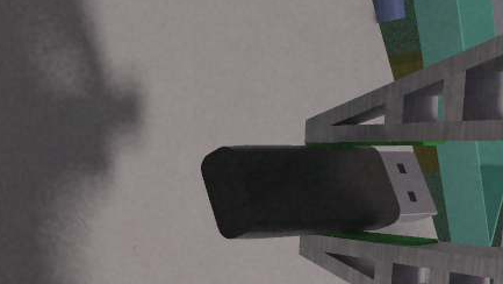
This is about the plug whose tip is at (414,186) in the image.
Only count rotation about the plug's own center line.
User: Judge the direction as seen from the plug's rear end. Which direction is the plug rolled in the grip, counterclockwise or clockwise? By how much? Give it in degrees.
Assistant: Counterclockwise, 25°
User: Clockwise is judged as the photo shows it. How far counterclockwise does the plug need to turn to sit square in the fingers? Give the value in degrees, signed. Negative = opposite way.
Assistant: -25
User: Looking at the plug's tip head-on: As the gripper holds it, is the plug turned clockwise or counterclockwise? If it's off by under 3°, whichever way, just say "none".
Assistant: Clockwise
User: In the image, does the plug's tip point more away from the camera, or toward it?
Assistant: Away
